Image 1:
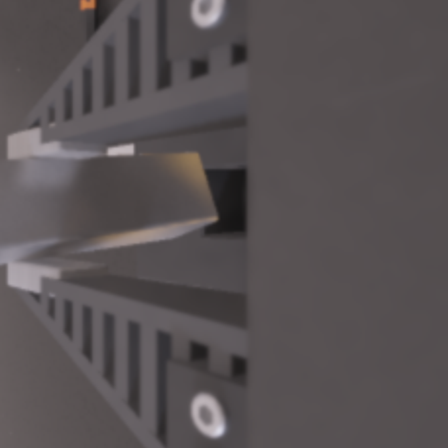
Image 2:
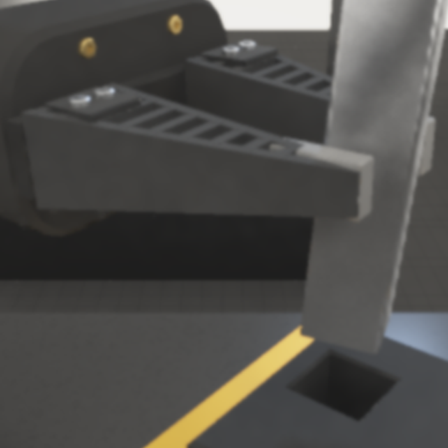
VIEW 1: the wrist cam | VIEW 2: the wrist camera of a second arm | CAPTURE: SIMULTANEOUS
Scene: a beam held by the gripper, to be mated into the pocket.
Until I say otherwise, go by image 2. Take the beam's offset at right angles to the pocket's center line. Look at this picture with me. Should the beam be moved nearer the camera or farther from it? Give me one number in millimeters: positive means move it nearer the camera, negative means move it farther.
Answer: -1.7 mm
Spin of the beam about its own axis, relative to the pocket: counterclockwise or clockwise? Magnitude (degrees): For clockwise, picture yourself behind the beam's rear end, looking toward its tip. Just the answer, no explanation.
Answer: counterclockwise, 18°
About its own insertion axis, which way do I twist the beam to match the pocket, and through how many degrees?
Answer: Clockwise, through 18 degrees.
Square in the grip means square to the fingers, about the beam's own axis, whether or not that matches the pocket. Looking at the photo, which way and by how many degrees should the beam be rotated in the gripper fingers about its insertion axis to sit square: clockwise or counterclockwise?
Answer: clockwise, 18°
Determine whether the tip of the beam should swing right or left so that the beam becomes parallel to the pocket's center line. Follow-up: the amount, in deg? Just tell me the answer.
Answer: right, 3°
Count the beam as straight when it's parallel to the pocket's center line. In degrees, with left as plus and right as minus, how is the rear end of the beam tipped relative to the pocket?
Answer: -3°
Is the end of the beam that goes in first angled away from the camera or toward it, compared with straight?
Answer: toward
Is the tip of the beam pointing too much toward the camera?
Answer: Yes
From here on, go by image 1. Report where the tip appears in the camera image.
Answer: (183, 196)
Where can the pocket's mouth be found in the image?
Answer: (229, 201)
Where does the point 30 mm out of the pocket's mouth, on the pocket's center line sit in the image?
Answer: (155, 204)
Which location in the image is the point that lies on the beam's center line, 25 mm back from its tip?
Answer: (111, 203)
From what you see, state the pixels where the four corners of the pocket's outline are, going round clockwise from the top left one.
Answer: (201, 168), (259, 163), (260, 238), (202, 235)
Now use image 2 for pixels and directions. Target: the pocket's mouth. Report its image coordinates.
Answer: (343, 382)
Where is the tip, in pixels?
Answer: (345, 325)
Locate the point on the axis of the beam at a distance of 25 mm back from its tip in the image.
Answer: (359, 238)
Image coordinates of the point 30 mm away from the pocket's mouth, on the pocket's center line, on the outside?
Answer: (352, 287)
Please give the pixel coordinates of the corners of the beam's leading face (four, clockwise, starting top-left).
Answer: (317, 299), (390, 316), (377, 355), (298, 335)
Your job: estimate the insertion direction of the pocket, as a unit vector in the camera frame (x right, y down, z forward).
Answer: [0.00, 0.89, 0.46]
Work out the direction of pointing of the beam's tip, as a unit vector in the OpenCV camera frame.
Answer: [-0.06, 0.89, 0.44]
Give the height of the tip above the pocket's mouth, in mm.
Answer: 19.5 mm
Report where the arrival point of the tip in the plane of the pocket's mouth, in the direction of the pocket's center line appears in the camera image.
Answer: (340, 386)
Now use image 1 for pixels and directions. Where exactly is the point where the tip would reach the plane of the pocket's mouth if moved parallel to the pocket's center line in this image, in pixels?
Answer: (229, 195)
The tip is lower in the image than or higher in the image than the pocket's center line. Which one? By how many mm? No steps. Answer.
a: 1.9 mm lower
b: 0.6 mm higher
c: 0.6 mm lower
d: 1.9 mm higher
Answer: d
